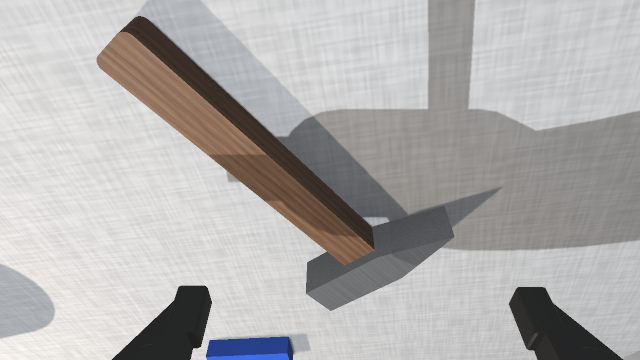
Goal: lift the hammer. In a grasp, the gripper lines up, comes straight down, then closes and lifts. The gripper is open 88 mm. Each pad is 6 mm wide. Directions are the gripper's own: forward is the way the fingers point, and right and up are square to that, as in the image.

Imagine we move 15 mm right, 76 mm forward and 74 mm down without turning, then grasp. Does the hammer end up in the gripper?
Yes
